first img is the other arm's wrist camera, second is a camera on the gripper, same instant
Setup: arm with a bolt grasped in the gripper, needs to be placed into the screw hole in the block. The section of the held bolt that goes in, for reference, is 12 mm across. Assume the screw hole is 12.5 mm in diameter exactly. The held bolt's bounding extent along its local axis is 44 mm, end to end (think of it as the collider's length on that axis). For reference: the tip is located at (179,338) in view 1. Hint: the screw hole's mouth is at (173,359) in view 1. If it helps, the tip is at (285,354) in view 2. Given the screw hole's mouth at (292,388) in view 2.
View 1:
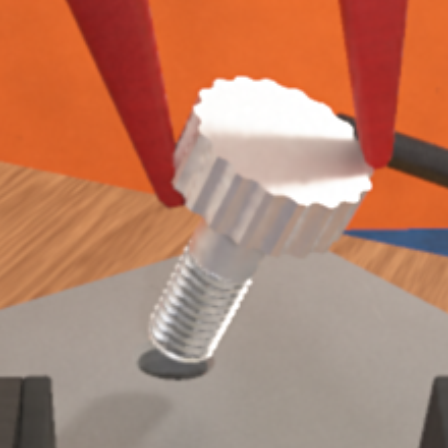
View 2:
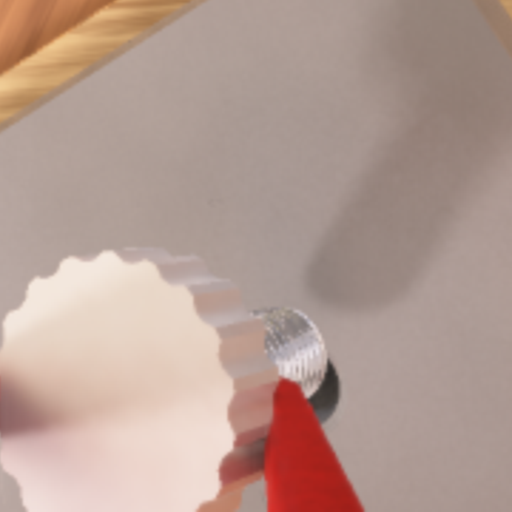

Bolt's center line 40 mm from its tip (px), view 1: (275,158)
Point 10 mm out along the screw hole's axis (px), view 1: (176,308)
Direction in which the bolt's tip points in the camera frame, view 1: [-0.35, 0.65, 0.68]
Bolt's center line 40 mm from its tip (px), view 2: (124,396)
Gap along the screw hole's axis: 9.0 mm
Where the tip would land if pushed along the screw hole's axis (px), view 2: (295,325)
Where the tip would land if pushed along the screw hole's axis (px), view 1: (175,384)
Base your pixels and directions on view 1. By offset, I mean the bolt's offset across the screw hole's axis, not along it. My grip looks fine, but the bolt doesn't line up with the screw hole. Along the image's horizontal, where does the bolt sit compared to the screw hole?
To the right of it.
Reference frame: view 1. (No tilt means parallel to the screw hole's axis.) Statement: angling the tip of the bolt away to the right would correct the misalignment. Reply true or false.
true
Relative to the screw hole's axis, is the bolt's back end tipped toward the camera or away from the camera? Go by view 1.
Toward
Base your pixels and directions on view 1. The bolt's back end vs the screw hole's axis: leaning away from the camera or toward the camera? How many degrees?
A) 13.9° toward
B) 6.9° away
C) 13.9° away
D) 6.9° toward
A
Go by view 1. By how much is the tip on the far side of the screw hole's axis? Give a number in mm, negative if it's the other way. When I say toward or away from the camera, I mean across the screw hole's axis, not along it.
-8.7
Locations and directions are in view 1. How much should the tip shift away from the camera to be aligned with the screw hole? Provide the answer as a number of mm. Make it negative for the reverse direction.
8.7
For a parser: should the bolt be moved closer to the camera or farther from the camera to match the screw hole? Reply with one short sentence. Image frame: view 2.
It should be moved farther from the camera.
